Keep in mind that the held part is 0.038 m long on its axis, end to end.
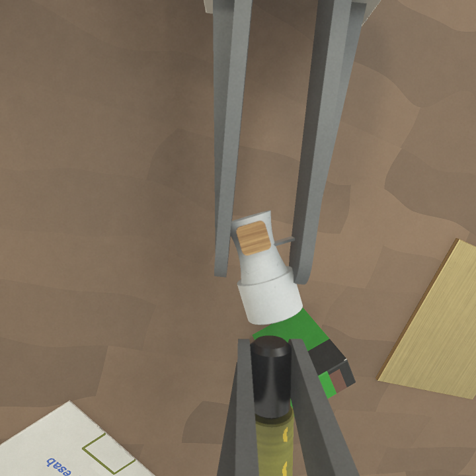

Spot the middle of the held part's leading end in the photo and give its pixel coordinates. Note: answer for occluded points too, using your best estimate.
(275,312)
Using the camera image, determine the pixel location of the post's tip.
(270,341)
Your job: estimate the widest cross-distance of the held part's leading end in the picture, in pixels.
57 px
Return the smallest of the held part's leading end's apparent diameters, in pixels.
19 px
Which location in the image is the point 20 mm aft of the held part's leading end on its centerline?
(260,263)
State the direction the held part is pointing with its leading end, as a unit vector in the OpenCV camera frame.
[0.29, 0.95, 0.09]
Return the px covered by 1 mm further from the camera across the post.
1.2
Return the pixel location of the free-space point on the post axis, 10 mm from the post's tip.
(270,316)
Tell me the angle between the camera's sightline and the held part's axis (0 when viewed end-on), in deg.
71°
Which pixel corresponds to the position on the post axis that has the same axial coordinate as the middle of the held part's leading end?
(270,316)
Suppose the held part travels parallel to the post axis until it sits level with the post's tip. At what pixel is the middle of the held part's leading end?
(274,336)
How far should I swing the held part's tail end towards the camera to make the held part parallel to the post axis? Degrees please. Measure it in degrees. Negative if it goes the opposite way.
0
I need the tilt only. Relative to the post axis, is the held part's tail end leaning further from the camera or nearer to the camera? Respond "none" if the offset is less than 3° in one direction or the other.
none
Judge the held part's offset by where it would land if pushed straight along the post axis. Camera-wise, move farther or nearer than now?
Nearer
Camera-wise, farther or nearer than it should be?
Farther
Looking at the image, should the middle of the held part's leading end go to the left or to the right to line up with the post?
Left
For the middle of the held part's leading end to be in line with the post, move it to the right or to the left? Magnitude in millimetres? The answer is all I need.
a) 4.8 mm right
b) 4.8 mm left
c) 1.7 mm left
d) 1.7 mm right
c
